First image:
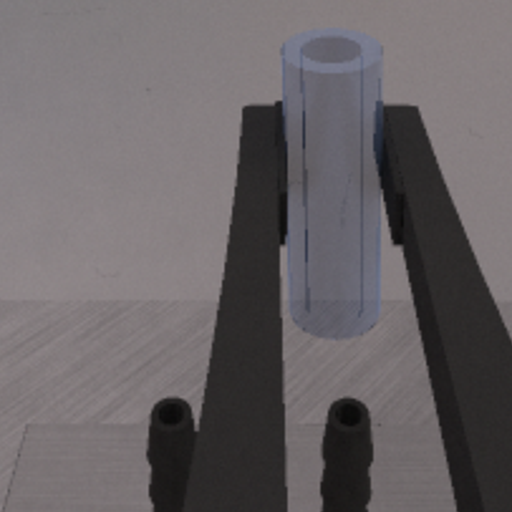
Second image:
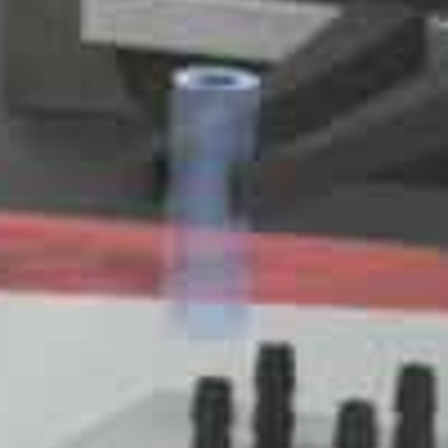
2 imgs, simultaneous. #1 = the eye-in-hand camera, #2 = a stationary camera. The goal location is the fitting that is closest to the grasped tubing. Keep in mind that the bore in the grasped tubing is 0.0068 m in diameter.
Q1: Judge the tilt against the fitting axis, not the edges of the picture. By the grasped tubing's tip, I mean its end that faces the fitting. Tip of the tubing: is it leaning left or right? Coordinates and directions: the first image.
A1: Right.

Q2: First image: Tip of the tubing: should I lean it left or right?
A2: Left.

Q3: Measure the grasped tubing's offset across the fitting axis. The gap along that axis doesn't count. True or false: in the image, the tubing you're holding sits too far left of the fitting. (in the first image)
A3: True

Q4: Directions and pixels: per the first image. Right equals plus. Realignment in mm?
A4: 2.3 mm

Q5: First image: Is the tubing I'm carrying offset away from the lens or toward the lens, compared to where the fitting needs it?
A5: It's offset away from the lens.
